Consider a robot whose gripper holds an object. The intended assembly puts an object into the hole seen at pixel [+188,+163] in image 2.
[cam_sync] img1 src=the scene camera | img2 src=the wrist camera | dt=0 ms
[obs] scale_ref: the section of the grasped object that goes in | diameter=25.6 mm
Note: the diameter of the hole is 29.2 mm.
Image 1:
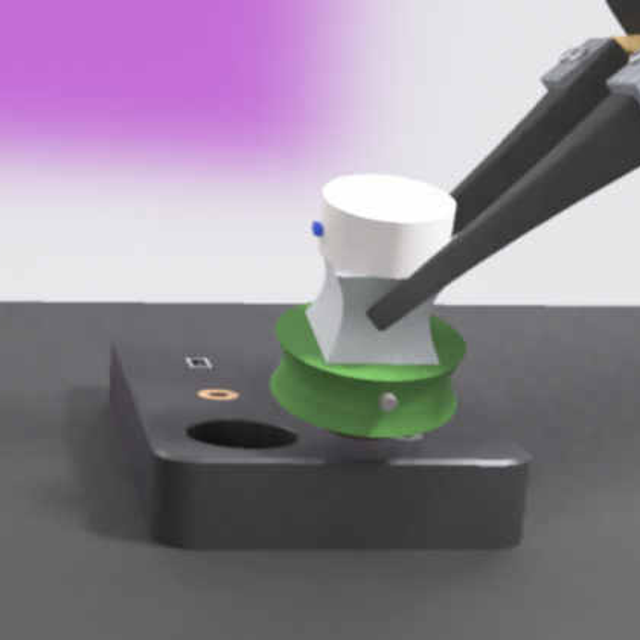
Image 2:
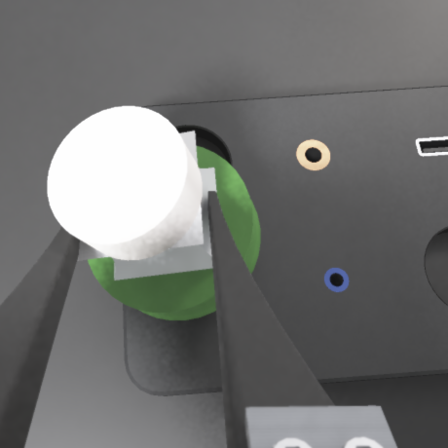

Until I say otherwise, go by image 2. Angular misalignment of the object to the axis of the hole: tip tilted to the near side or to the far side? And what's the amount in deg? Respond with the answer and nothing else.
0°
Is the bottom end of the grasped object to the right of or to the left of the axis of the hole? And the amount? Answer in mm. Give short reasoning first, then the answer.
Tip at (186, 244), hole at (188, 163)
Gap along the axis ≈ 5.4 mm
Pushed straight in, it lands at (186, 249)
Its miss has a component of 2.6 px left
Scale that way ≈ 3.01 px/mm
Offset = 2.6 / 3.01 = 0.9 mm
Final answer: Left, 0.9 mm
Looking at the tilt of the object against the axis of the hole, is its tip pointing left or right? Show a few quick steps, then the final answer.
Tip at (186, 244)
50 mm back along its center line: (130, 187)
If it were straight, that would be at (185, 184)
The difference has a component of 55.2 px left
At about 4.43 px/mm, that's 55.2 / 4.43 = 12.5 mm
Its back end leans asin(12.5 / 50) = 14° that way, so its tip points right
Final answer: Right
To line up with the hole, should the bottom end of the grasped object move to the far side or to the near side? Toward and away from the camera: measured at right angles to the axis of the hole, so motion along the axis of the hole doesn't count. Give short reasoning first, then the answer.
Image 2: tip at (186, 244), hole at (188, 163)
Image 1: tip at (359, 417), hole at (242, 433)
Let g be the gap along the axis, d the offset away from image 2's camera, and s the offset to the right in image 2
s ≈ -0.9 mm
In image 2 it looks -25.2 mm out along the axis: 0.41 g + 0.91 d + 0.01 s = -25.2
In image 1 it looks 5.9 mm out along the axis: 0.97 g - 0.03 d + 0.25 s = 5.9
Solving: g = 5.4 mm, d = -30.1 mm
Final answer: Far side
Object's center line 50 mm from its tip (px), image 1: (384, 234)
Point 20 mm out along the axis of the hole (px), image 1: (246, 357)
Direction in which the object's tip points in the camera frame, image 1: [-0.08, 0.86, 0.50]
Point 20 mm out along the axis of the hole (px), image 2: (188, 136)
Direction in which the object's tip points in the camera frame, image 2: [0.26, 0.38, 0.89]
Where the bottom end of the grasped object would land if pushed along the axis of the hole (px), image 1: (358, 437)
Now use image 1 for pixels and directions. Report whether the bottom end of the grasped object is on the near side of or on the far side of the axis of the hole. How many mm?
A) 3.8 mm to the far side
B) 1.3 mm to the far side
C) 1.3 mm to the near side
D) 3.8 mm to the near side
A
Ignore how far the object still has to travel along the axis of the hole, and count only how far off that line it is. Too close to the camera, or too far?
Too far.
